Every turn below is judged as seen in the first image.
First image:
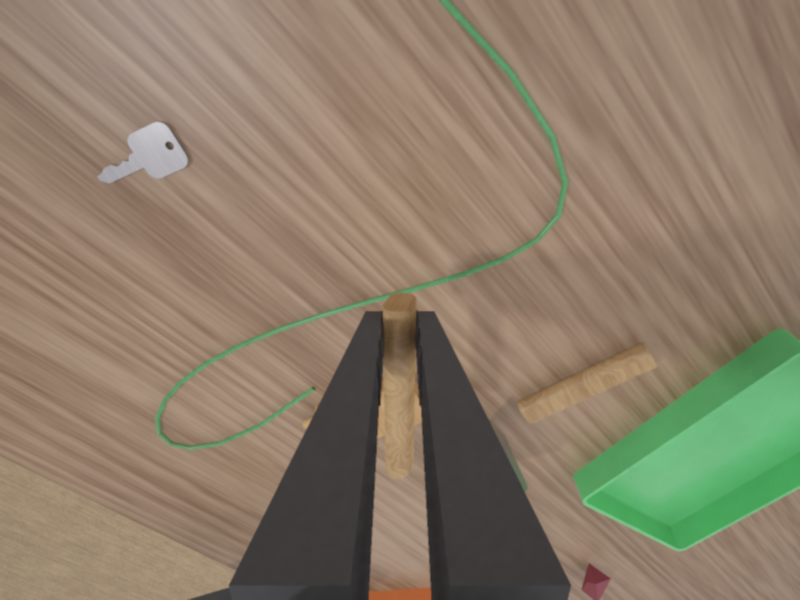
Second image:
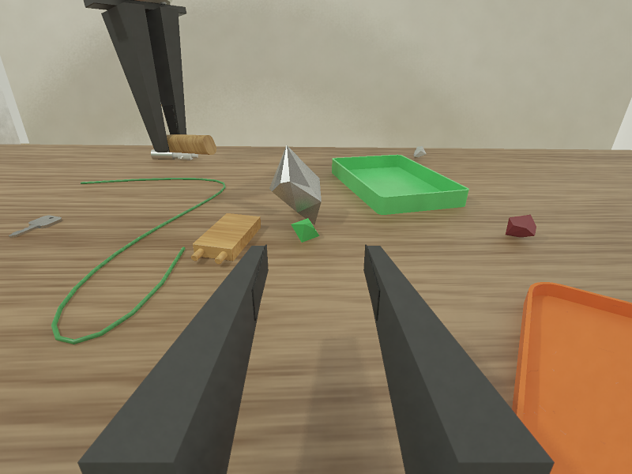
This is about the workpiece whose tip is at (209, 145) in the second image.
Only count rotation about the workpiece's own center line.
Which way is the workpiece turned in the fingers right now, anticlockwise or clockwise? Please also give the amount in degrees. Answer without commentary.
Clockwise, 15 deg
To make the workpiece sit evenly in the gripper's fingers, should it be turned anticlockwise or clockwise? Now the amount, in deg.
Anticlockwise, 15 deg
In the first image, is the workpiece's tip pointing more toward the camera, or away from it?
Away
